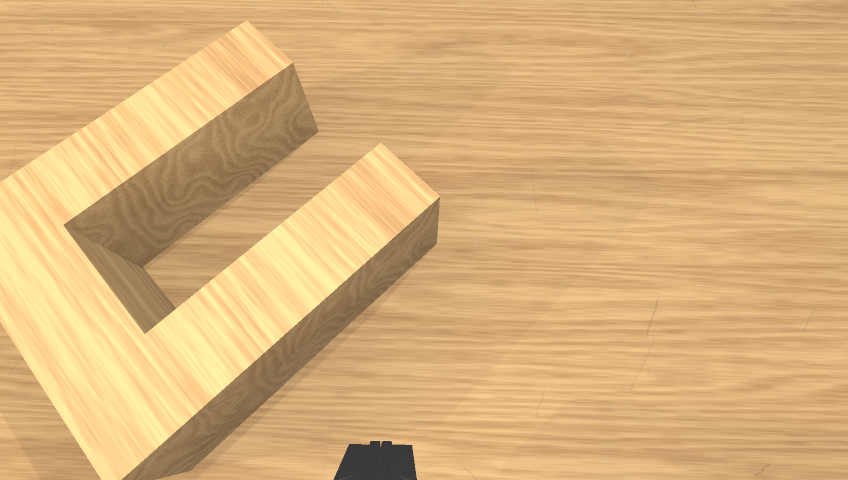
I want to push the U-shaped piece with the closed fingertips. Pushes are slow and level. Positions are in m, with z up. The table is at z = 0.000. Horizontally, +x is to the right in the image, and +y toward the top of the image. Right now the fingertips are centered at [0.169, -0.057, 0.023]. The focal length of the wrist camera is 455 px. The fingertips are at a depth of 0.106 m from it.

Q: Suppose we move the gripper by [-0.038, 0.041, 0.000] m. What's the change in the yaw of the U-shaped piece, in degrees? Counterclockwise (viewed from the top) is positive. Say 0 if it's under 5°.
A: 0
